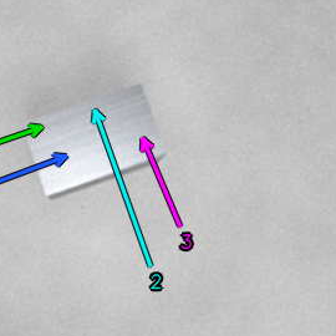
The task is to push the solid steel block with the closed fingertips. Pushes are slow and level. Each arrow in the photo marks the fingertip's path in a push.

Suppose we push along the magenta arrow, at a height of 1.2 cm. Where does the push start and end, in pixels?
From [179, 225] to [143, 139]

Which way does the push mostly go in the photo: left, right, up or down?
up

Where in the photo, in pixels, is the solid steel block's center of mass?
[94, 144]

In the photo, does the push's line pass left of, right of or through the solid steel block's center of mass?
Right of it

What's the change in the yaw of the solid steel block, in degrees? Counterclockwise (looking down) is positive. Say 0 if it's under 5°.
24
